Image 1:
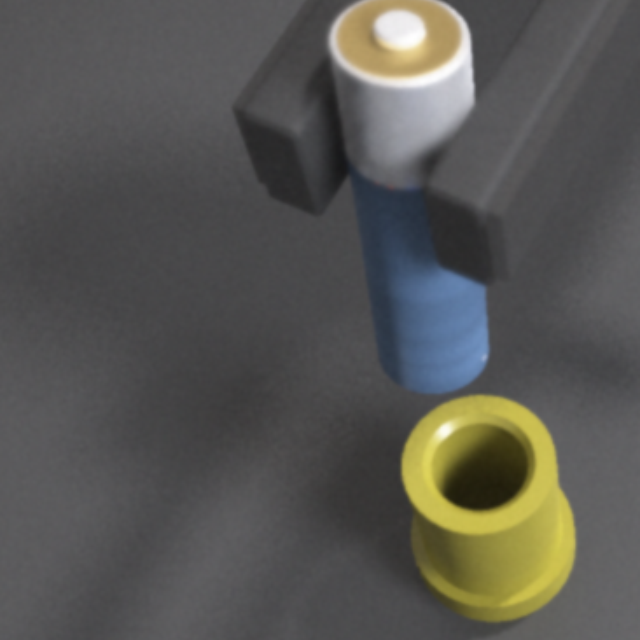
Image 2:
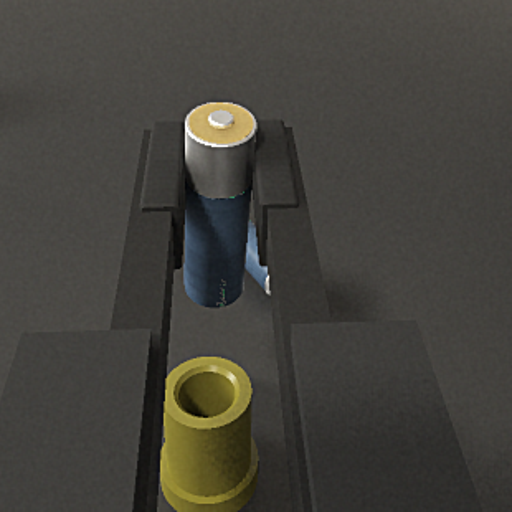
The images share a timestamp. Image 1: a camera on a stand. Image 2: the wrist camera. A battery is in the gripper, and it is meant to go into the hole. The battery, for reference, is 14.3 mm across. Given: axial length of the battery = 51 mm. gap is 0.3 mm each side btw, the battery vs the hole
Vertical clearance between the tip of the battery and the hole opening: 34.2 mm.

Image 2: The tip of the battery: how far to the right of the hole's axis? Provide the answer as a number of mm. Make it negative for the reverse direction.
2.6

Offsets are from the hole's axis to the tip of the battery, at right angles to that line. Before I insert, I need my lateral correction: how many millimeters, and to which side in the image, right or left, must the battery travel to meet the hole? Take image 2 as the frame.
2.6 mm, left

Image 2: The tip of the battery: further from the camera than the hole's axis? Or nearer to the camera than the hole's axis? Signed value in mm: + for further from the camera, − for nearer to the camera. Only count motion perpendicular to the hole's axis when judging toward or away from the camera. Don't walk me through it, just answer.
1.5

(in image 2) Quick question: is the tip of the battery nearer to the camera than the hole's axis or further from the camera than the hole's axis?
further

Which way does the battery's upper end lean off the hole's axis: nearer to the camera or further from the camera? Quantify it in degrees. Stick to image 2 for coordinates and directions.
nearer, 10°

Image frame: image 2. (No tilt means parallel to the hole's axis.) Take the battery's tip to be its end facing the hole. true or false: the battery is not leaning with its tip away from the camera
false

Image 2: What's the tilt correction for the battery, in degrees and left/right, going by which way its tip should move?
2° right

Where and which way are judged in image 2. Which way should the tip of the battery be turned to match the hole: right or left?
Right
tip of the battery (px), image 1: (433, 352)
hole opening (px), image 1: (479, 463)
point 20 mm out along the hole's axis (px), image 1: (466, 401)
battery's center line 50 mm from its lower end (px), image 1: (399, 35)
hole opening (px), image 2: (206, 390)
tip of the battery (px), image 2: (214, 284)
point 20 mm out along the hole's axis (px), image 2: (205, 333)
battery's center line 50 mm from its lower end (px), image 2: (221, 122)
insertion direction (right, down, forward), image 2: [-0.01, 0.88, 0.47]
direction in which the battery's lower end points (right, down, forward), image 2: [-0.06, 0.79, 0.61]
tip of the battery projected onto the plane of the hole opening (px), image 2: (216, 385)
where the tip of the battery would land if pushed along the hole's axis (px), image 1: (459, 465)
